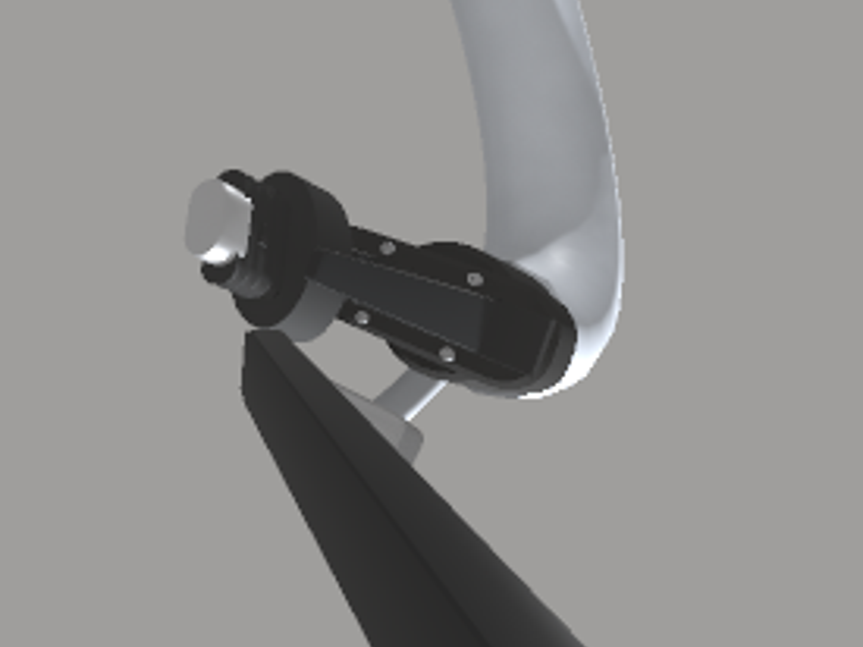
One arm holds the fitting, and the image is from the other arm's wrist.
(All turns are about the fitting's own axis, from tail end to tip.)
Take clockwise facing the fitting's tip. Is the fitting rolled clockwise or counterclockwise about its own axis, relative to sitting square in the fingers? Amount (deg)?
18 degrees counterclockwise

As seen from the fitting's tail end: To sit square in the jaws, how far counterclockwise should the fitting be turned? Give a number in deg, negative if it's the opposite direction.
18
